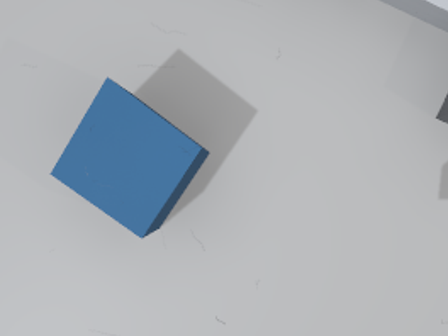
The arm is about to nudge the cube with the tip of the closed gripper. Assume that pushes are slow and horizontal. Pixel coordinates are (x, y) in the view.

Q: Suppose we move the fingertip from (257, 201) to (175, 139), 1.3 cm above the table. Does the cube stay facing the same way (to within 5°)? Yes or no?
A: No
